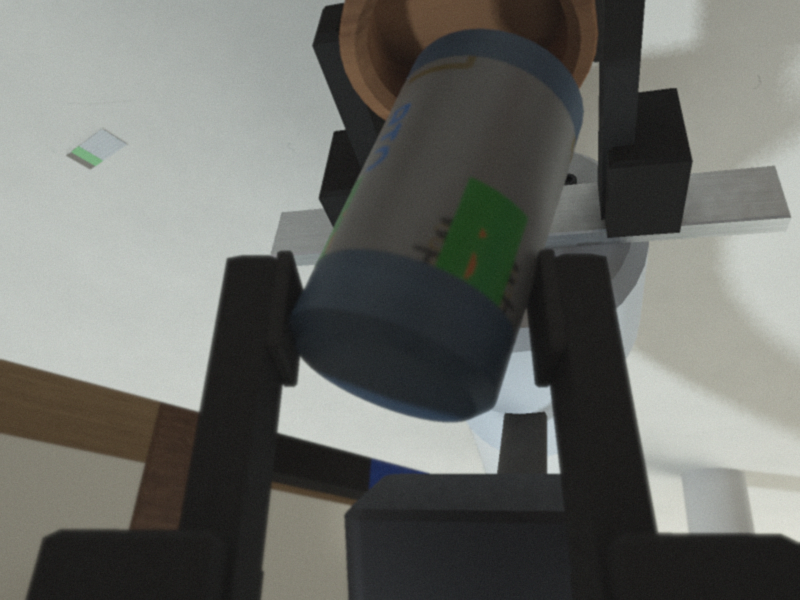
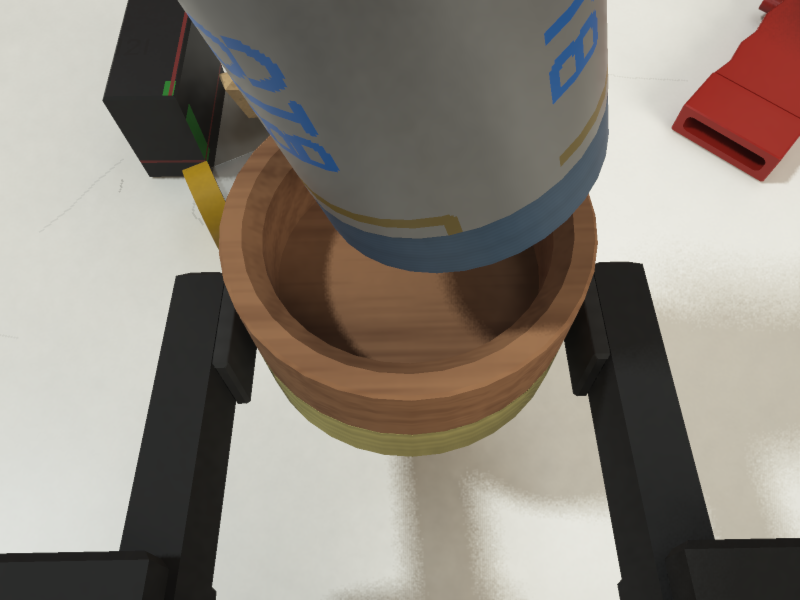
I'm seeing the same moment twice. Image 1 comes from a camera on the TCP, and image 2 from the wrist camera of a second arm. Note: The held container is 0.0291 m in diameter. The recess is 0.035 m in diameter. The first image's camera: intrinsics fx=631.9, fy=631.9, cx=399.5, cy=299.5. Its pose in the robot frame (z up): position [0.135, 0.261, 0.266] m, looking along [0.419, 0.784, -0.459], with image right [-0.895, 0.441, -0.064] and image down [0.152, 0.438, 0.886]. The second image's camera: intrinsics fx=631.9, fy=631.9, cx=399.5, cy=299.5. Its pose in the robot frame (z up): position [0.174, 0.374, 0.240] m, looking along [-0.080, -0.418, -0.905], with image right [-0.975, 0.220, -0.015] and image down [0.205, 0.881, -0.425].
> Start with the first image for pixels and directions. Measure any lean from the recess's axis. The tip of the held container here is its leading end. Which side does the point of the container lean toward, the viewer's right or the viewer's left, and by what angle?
The viewer's right, 16°
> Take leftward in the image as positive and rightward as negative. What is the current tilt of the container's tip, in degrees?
-16°
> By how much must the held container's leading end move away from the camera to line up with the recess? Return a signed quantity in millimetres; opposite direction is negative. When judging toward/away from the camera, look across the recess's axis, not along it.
+1
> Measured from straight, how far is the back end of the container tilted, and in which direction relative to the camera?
2°, away from the camera
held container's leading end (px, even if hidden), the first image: (497, 96)
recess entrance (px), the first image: (465, 55)
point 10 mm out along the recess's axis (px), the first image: (463, 96)
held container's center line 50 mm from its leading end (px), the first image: (391, 363)
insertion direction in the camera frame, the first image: [0.08, -0.87, 0.49]
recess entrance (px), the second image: (406, 218)
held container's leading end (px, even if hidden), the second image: (459, 159)
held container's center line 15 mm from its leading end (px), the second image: (420, 42)
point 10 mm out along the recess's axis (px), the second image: (405, 162)
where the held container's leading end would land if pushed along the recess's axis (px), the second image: (454, 219)
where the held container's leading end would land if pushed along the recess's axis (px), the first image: (497, 52)
